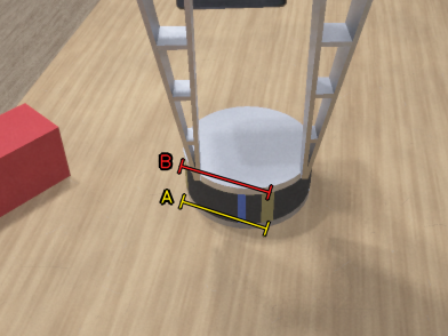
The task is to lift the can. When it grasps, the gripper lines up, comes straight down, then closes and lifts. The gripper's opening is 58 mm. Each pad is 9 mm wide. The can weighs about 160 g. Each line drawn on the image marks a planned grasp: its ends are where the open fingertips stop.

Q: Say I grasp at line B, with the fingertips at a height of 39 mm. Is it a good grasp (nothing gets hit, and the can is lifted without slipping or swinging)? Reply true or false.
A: false
